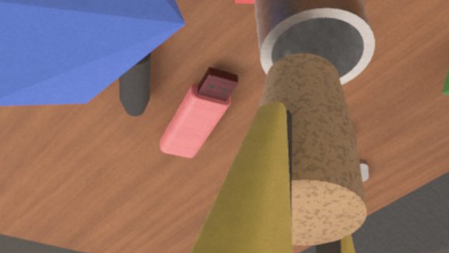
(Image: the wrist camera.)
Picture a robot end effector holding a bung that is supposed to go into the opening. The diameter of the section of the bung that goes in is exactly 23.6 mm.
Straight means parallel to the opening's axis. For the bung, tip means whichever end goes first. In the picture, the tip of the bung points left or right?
right

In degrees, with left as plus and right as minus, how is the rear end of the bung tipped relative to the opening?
+6.1°

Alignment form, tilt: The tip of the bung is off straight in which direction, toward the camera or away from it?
The tip is off straight by 4.2° away from the camera.

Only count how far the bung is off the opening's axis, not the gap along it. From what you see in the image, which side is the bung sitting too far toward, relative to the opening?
The left

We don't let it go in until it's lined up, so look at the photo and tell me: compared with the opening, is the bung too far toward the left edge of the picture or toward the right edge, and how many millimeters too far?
Toward the left edge, 5 mm

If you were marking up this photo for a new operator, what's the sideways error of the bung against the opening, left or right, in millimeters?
Left, 5 mm

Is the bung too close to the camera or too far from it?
Too far

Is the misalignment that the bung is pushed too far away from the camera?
Yes
